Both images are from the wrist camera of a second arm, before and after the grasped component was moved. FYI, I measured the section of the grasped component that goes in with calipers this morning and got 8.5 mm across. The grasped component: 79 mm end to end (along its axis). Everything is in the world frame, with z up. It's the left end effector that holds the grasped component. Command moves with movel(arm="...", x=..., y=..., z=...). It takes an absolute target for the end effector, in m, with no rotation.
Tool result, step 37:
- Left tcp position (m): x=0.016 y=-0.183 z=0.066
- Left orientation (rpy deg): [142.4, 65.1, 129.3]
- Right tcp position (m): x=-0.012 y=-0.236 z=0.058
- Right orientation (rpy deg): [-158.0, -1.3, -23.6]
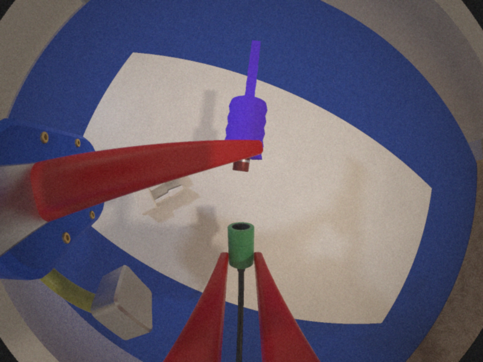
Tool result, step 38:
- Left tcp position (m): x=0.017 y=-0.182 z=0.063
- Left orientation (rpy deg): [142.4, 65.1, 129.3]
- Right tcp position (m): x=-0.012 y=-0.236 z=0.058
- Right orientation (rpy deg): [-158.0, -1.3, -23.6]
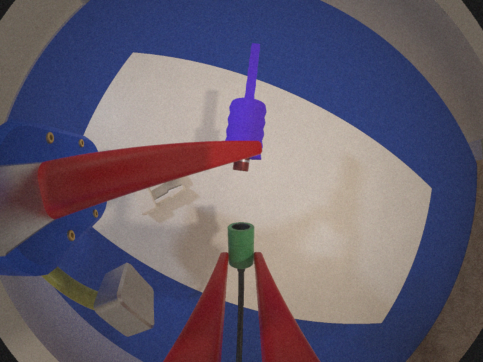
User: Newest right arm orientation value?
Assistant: [-158.0, -1.3, -23.6]
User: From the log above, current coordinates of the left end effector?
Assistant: x=0.017 y=-0.182 z=0.063
